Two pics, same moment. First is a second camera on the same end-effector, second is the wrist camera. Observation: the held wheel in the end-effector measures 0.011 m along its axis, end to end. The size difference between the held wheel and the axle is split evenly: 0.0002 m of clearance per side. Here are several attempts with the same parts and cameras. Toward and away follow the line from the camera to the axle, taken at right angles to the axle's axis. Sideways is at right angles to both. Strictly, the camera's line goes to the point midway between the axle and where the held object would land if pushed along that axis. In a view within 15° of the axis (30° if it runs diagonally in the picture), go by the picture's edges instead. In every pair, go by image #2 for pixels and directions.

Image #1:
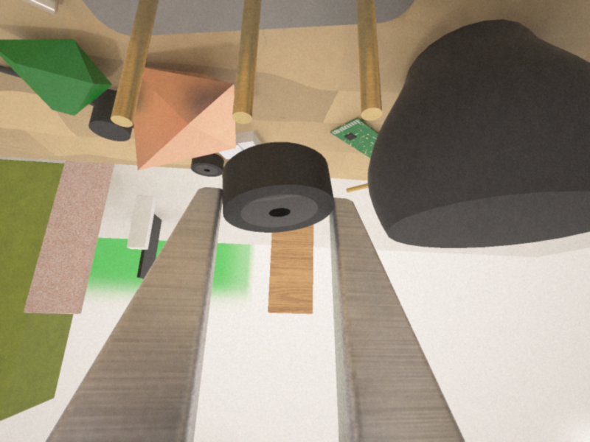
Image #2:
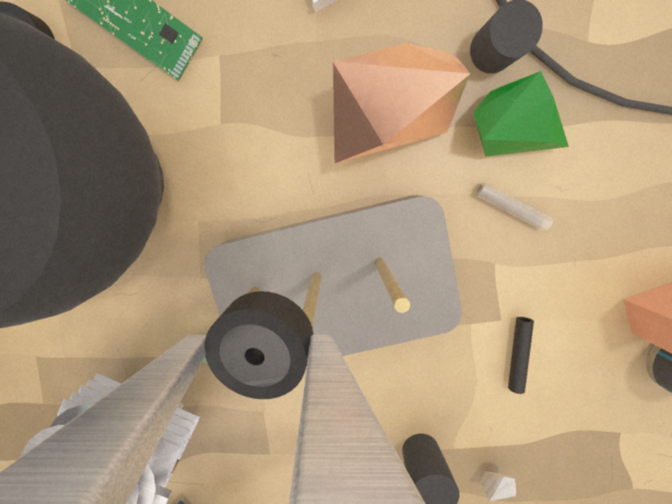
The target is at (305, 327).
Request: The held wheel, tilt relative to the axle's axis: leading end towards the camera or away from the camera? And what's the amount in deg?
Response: 9 degrees towards
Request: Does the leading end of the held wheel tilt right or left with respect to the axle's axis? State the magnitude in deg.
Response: 4 degrees right
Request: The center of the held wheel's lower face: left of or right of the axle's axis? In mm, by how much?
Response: 10.3 mm left
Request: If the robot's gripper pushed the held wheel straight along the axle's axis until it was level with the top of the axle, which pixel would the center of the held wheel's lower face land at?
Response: (275, 316)

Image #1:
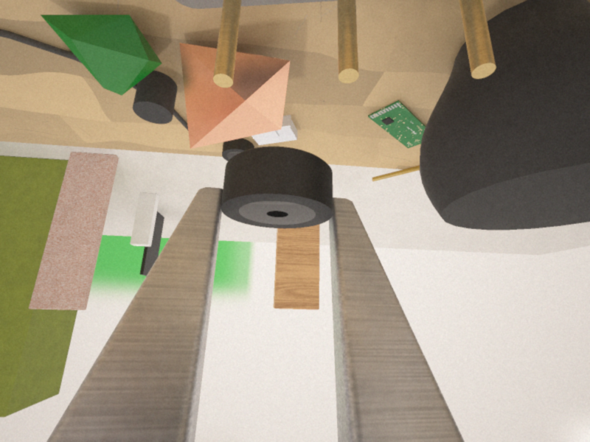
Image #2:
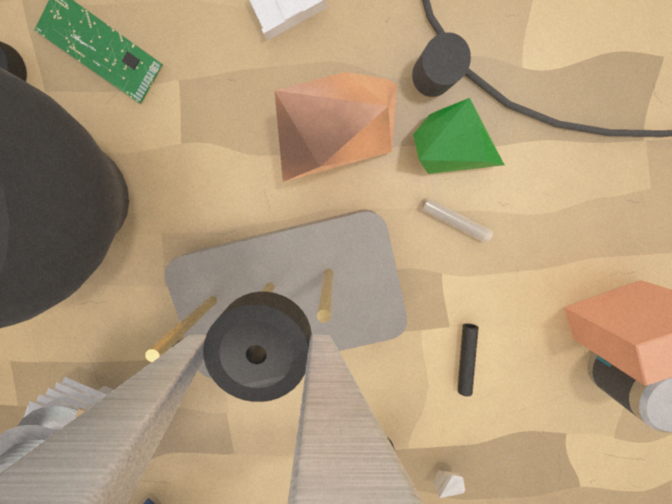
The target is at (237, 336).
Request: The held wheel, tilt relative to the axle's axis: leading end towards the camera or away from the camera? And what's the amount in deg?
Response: 0 degrees
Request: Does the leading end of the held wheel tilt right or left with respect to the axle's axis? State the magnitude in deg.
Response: 0 degrees
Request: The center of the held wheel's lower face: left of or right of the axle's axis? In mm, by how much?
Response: 7.6 mm right
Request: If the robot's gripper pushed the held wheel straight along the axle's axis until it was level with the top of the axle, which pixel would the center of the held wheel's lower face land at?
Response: (278, 307)
